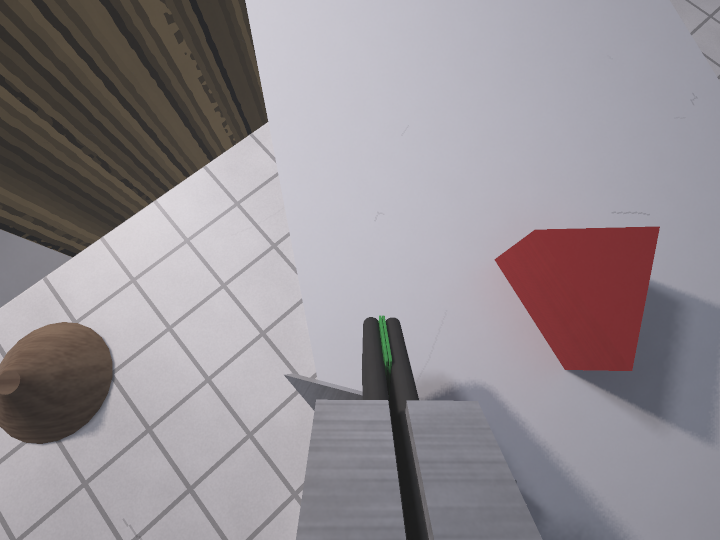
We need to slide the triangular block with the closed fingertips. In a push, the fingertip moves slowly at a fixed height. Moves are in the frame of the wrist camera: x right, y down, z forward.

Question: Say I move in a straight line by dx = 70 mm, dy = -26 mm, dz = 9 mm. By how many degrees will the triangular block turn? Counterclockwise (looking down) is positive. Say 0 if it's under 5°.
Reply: -28

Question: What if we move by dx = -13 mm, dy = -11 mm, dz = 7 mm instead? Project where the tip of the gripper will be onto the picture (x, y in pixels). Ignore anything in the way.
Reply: [344, 311]

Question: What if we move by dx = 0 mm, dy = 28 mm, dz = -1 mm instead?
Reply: [380, 430]
